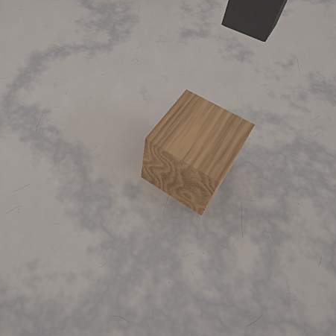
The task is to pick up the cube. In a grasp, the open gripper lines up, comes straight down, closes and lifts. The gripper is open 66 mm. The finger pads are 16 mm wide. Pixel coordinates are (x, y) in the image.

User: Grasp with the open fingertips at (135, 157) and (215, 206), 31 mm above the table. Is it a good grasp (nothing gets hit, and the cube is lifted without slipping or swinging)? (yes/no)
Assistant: yes
